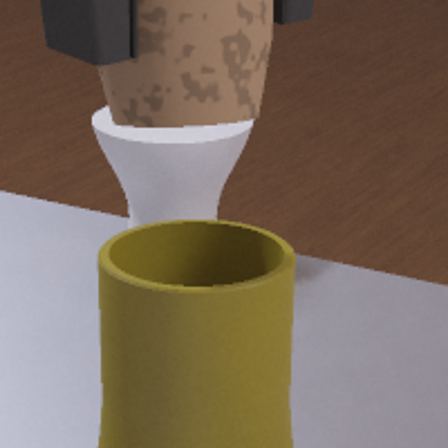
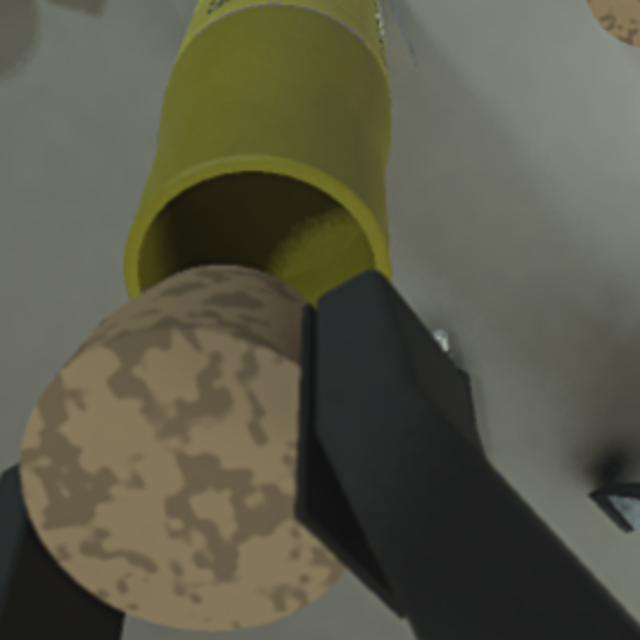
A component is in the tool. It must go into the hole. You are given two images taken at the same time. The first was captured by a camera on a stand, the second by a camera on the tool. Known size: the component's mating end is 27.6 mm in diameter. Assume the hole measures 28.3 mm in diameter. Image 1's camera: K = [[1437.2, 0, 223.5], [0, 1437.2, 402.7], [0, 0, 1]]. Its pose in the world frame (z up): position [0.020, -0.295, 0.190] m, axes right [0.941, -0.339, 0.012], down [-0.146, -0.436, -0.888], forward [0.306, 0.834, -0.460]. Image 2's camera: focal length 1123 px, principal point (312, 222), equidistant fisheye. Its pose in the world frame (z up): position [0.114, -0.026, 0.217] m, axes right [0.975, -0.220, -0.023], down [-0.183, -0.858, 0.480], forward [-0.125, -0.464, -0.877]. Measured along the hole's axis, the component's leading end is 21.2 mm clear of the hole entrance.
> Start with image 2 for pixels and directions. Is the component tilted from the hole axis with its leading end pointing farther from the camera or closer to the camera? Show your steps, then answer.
If it were straight, the component would be seen about 37° from end-on
It's seen about 26° from end-on
Its rear end leans 37 - 26 = 11° closer to the camera, so its leading end points farther from the camera
Answer: farther

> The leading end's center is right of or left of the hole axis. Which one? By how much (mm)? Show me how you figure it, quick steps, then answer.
Leading end at (226, 370), hole at (256, 279)
Gap along the axis ≈ 21.2 mm
Pushed straight in, it lands at (242, 262)
Its miss has a component of 15.7 px left
Scale that way ≈ 8.56 px/mm
Offset = 15.7 / 8.56 = 1.8 mm
Answer: 1.8 mm left

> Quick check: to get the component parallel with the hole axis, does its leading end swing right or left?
left

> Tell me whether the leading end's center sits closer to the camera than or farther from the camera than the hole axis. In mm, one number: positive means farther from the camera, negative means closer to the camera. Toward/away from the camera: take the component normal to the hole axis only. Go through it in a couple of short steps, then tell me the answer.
Image 2: leading end at (226, 370), hole at (256, 279)
Image 1: leading end at (185, 119), hole at (196, 252)
Let g be the gap along the axis, d the offset away from image 2's camera, and s the offset to the right in image 2
s ≈ -1.8 mm
In image 2 it looks 9.5 mm out along the axis: 0.53 g + 0.85 d + 0.01 s = 9.5
In image 1 it looks 20.5 mm out along the axis: 0.93 g - 0.36 d - 0.01 s = 20.5
Solving: g = 21.2 mm, d = -2.0 mm
Answer: -2.0
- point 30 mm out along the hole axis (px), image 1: (197, 66)
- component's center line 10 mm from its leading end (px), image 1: (182, 53)
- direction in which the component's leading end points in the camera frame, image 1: [0.04, 0.96, 0.29]
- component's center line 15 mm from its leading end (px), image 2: (206, 442)
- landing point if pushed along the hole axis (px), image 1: (185, 247)

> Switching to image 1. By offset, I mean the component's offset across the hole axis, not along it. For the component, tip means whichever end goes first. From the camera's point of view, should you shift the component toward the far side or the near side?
The near side

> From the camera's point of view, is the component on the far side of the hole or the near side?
The far side
